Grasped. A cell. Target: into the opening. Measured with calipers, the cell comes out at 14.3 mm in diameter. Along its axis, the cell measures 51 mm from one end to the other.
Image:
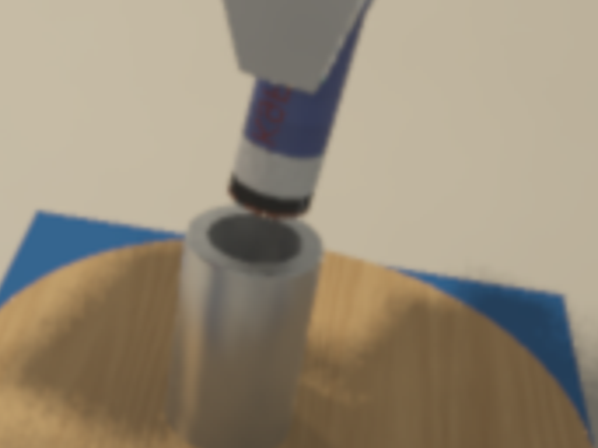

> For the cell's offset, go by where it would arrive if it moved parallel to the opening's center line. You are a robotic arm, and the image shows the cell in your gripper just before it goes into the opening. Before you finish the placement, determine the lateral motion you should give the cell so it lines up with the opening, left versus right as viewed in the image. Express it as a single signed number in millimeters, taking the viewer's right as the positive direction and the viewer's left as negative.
-1.2 mm
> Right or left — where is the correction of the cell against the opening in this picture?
Left
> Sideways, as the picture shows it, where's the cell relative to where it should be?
Too far right
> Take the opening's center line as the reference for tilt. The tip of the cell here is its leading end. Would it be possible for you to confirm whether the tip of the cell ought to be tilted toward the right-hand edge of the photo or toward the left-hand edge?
It ought to be tilted toward the right-hand edge.
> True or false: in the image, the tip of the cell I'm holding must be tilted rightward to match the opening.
True
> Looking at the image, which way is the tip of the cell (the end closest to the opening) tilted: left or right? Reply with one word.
left
